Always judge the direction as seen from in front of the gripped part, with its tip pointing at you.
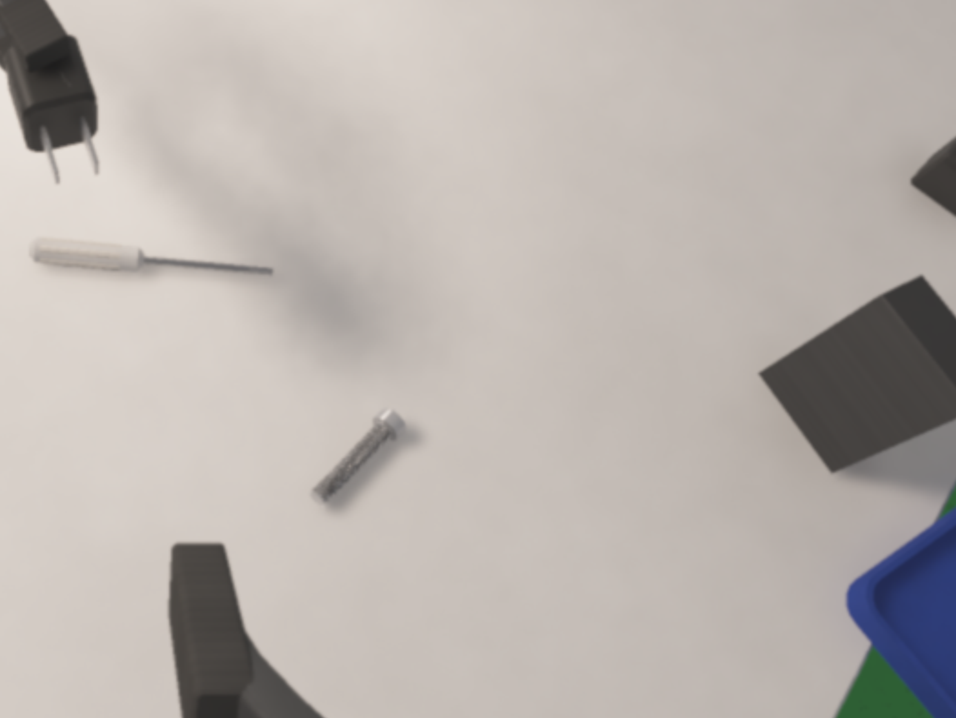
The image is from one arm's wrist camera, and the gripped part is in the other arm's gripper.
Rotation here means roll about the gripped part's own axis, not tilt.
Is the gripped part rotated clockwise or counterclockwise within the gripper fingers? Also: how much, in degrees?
clockwise, 5°
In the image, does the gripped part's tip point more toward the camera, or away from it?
toward
